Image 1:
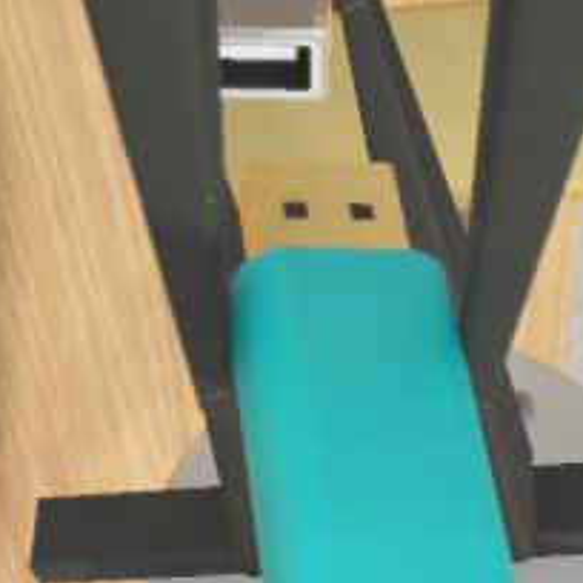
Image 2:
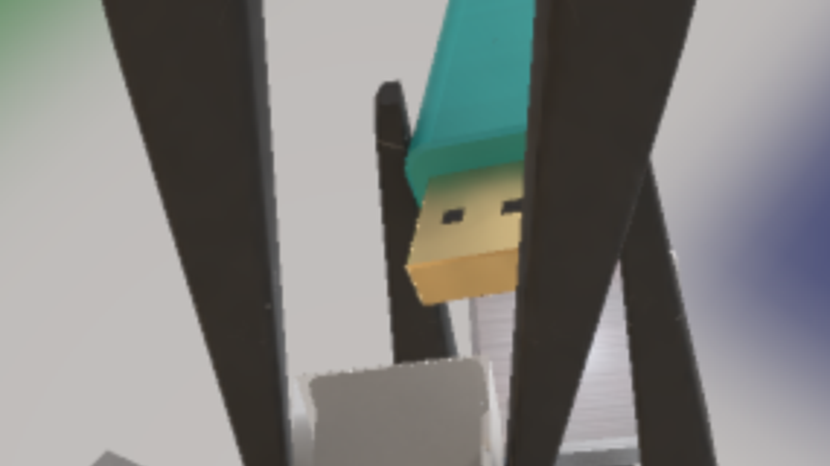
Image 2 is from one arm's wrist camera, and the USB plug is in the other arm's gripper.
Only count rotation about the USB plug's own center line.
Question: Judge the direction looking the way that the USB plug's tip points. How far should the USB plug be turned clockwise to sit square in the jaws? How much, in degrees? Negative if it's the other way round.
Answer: -10
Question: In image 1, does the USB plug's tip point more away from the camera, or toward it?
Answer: Away
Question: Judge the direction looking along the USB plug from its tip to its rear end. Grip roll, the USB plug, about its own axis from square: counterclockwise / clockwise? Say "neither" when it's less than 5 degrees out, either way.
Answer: Counterclockwise
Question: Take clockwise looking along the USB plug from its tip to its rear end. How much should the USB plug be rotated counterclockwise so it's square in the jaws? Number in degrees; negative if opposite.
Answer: -10
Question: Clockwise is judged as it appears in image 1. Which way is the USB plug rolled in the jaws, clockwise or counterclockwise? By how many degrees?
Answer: Clockwise, 10 degrees
